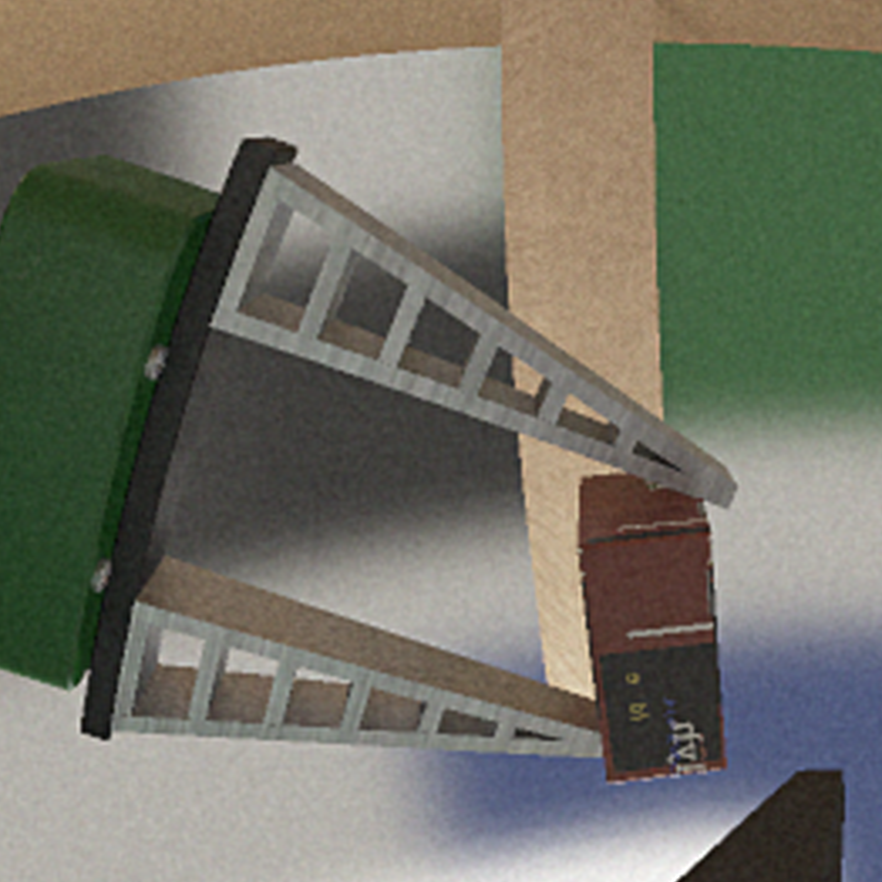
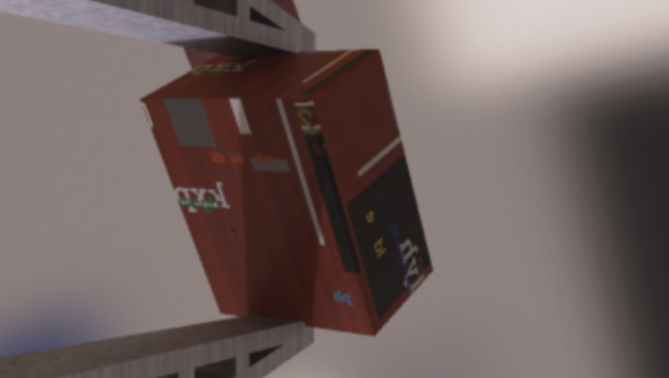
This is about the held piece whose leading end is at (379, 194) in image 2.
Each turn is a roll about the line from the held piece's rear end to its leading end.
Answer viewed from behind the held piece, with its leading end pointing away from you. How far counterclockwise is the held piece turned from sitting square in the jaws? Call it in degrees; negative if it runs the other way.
-28

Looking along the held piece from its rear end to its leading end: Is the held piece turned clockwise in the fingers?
yes
